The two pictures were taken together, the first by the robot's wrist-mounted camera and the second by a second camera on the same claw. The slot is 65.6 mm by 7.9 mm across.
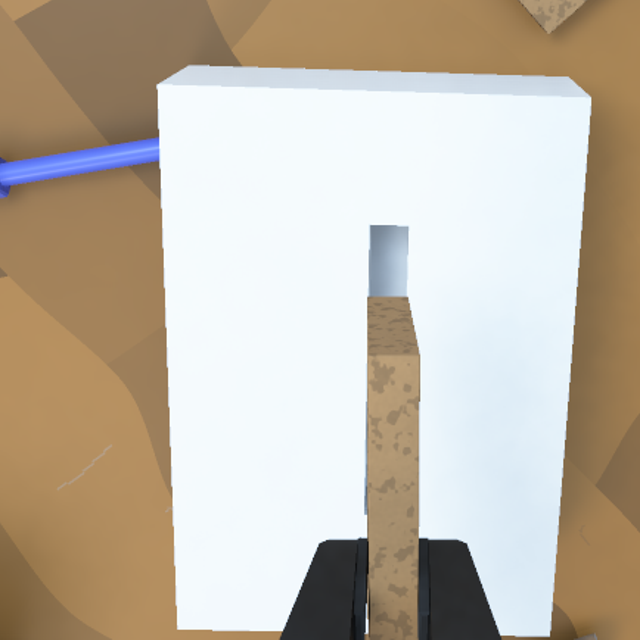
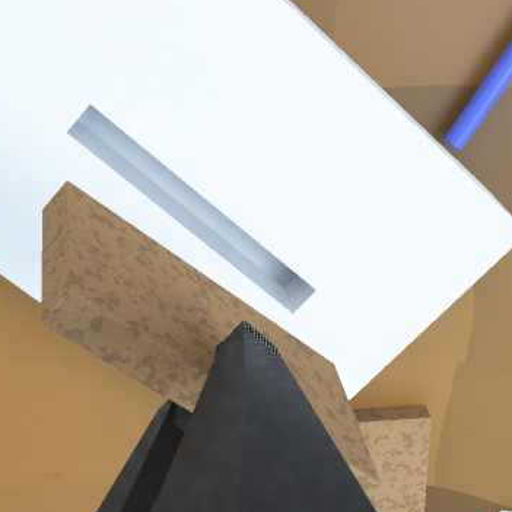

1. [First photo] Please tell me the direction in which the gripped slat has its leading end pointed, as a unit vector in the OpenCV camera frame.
[-0.06, -0.15, 0.99]
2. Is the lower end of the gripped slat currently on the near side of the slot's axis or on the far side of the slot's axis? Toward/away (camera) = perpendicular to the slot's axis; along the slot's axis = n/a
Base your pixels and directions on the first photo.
far side
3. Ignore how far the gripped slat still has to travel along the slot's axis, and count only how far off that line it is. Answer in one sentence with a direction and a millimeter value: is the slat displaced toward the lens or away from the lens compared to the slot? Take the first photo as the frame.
It is displaced 1.5 mm away from the lens.
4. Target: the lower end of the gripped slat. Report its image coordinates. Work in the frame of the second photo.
(198, 291)
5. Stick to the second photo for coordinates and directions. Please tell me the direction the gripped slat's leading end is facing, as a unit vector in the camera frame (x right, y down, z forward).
[-0.14, -0.55, 0.82]
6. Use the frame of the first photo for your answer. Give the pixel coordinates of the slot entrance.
(385, 376)
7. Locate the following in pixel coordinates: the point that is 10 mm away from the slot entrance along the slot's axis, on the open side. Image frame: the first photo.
(384, 397)
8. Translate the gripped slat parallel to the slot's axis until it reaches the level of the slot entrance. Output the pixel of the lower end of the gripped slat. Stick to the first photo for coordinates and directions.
(391, 383)
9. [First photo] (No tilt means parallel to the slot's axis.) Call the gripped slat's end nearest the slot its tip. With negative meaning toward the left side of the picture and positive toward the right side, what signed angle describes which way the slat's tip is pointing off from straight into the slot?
-2°
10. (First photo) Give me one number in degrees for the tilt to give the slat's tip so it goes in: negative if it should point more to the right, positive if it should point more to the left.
-2°
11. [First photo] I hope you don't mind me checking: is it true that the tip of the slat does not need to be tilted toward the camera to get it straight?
No
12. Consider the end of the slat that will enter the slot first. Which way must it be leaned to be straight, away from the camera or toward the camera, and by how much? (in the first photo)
Toward the camera, 7°
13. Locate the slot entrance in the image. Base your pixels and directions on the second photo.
(197, 215)
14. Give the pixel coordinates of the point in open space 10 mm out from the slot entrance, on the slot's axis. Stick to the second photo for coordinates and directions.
(200, 232)
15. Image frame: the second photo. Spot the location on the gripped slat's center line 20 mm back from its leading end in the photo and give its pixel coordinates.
(213, 354)
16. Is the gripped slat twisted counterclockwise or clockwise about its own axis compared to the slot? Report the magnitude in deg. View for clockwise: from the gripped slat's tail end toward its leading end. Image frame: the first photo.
counterclockwise, 1 degree
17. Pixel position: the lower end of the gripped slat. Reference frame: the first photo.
(387, 479)
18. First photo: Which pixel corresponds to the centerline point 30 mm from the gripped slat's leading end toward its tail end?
(392, 564)
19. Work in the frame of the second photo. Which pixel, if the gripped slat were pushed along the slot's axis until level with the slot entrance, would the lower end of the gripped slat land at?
(188, 214)
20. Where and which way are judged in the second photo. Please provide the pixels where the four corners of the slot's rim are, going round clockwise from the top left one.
(90, 103), (316, 290), (292, 314), (66, 132)
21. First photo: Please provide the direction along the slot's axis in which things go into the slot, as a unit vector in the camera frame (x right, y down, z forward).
[-0.01, -0.27, 0.96]
